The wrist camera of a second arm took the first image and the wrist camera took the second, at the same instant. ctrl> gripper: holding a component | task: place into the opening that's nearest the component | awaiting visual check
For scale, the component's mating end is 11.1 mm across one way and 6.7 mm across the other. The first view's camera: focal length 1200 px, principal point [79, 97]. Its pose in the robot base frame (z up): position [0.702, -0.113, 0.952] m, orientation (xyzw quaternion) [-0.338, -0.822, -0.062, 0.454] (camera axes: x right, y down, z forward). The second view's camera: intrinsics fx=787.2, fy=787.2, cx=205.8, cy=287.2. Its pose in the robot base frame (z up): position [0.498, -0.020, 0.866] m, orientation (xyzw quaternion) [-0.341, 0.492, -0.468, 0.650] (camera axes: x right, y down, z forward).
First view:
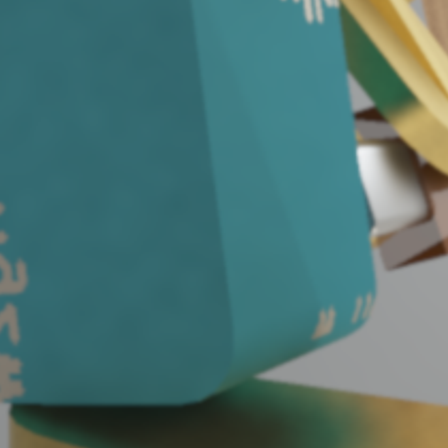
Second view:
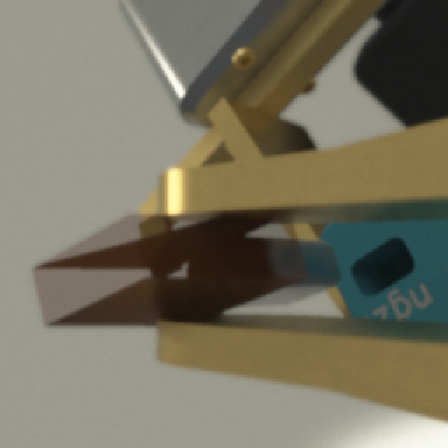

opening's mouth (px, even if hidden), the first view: [242, 231]
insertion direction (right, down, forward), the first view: [-0.57, 0.00, -0.82]
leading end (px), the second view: [306, 273]
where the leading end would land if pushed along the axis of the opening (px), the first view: [219, 215]
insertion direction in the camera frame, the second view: [0.64, -0.01, 0.77]
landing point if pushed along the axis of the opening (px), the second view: [395, 273]
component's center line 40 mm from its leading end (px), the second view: [95, 272]
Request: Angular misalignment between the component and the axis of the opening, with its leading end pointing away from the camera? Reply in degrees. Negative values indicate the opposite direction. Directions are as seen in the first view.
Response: 0
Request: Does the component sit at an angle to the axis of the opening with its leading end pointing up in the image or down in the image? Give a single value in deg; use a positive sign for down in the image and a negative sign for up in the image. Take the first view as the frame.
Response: 0
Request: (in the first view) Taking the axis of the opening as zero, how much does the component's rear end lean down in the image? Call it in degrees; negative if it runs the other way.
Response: 0
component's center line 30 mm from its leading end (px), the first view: [428, 178]
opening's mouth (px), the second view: [382, 267]
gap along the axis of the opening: 28 mm
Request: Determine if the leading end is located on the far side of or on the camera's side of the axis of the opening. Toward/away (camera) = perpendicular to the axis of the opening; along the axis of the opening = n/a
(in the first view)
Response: far side
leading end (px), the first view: [338, 194]
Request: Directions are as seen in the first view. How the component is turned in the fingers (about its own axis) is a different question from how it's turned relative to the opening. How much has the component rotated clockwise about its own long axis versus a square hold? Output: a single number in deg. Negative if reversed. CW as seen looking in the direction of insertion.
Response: -20
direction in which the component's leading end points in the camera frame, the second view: [0.64, -0.01, 0.77]
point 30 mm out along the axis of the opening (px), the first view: [366, 205]
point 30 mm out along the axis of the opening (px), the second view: [283, 266]
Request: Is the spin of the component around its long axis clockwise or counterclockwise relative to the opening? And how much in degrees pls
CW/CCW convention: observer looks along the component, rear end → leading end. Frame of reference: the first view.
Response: clockwise, 10°
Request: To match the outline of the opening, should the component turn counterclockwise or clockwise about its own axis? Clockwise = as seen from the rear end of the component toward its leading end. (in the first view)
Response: counterclockwise
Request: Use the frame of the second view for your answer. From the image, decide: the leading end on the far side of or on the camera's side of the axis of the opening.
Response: camera's side
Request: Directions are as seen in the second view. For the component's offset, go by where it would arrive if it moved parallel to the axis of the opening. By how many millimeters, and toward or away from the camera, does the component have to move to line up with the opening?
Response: 2 mm away from the camera.
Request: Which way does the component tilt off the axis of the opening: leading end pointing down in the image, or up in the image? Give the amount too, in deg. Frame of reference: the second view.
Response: 0°
